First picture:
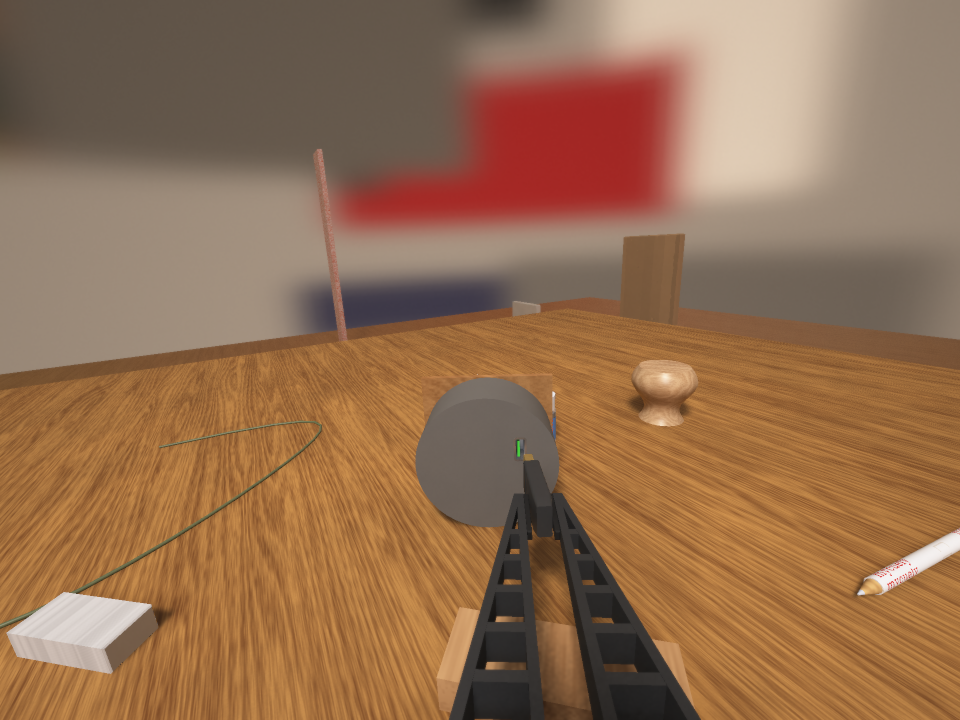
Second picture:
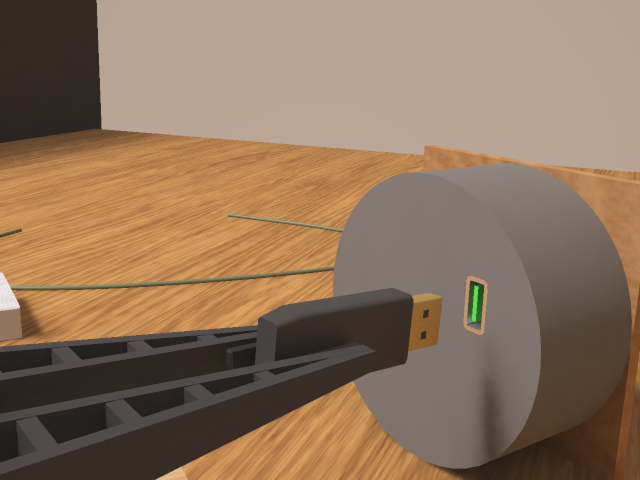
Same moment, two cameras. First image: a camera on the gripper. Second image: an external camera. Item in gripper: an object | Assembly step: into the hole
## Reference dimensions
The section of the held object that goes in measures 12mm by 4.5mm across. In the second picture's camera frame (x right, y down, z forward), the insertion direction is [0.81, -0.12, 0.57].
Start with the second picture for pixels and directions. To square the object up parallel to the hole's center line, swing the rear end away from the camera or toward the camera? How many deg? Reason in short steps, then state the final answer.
If it were straight, the object would be seen about 48° from end-on
It's seen about 43° from end-on
Its rear end leans 48 - 43 = 5° toward the camera, so its tip points away from the camera
So: 5° away
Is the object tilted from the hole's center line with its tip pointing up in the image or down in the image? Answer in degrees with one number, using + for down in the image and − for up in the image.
2
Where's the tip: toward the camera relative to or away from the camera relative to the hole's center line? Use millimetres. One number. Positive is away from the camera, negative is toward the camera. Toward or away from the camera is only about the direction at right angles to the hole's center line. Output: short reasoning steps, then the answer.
The second picture: tip at (433, 318), hole at (475, 305)
The first picture: tip at (528, 464), hole at (520, 449)
Let g be the gap along the axis, d the offset away from the second picture's camera, and s the offset downward in the second picture
s ≈ 0.7 mm
In the second picture it looks 10.4 mm out along the axis: 0.71 g + 0.7 d = 10.4
In the first picture it looks 3.3 mm across the axis (right is positive): -0.92 d + 0.38 s = 3.3
Solving: g = 17.9 mm, d = -3.3 mm
So: -3.3
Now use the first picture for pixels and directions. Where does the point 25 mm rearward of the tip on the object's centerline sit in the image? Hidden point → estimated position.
(535, 489)
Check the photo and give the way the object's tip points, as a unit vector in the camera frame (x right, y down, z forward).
[-0.02, -0.20, 0.98]
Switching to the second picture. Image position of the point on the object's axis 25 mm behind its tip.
(358, 333)
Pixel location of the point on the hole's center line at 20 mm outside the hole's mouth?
(418, 319)
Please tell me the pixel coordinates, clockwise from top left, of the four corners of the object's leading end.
(429, 292), (443, 297), (438, 344), (424, 339)
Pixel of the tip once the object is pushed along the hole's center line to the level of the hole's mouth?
(485, 305)
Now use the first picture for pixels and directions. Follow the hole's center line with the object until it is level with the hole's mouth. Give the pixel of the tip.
(526, 448)
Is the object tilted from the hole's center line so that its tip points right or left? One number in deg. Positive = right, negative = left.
-4
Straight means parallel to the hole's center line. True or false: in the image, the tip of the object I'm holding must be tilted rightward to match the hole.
True
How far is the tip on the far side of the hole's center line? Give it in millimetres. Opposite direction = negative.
-0.6
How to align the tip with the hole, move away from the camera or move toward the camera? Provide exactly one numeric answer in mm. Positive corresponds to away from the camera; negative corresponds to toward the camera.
0.6
